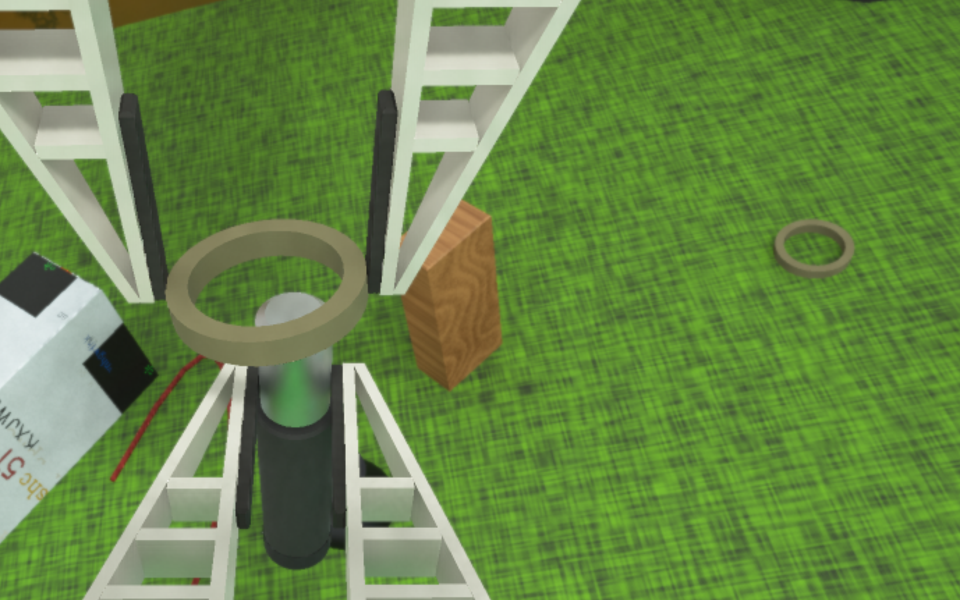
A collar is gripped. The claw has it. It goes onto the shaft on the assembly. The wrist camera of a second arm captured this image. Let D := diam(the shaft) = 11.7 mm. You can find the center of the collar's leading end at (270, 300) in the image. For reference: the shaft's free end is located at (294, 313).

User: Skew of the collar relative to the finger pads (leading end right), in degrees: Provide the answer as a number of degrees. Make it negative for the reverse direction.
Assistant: 6
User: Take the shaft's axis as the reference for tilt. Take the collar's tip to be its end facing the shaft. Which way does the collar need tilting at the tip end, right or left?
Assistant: Left
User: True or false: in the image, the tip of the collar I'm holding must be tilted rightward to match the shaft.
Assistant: False
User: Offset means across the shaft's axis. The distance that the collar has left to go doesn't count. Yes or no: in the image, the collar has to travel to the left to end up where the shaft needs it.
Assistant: No
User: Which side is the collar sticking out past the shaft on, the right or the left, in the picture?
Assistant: left
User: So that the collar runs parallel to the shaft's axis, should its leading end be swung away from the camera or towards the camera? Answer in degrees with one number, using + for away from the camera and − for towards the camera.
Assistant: 8
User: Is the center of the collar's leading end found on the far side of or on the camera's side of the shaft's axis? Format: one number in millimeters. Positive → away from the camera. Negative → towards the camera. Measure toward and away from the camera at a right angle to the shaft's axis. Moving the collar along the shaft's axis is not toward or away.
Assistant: -3
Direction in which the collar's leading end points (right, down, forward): [0.09, 0.71, 0.70]
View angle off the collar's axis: 52°
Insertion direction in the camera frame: [-0.03, 0.62, 0.79]
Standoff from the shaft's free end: 6 mm
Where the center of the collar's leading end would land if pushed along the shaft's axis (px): (271, 329)
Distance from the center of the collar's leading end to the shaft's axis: 5 mm
